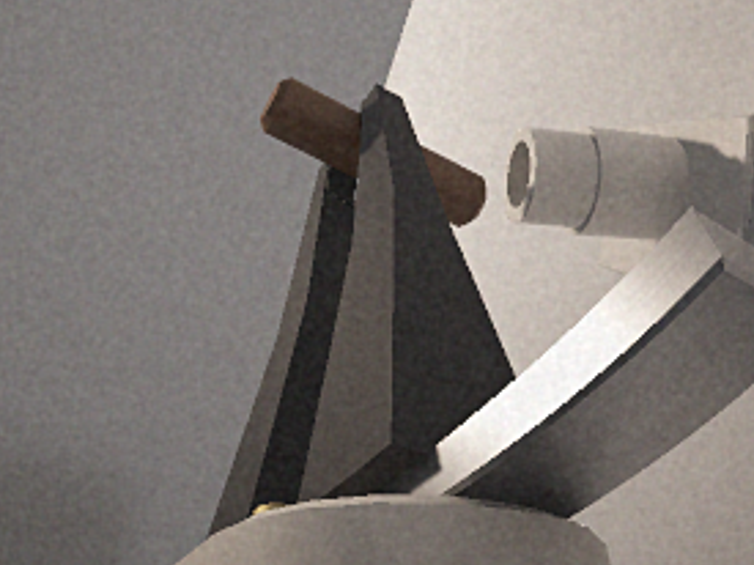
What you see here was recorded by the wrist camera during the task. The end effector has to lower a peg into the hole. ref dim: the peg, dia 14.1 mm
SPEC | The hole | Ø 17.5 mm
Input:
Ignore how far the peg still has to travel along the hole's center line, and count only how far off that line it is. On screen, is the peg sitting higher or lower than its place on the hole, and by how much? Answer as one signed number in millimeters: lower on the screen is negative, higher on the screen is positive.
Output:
-9 mm
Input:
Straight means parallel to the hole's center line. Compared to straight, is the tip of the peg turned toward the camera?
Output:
No
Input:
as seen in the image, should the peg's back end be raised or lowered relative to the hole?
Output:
it should be lowered.
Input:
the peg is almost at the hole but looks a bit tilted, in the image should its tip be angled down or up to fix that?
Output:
its tip should be angled up.
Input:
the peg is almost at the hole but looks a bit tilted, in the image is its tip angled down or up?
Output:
its tip is angled down.
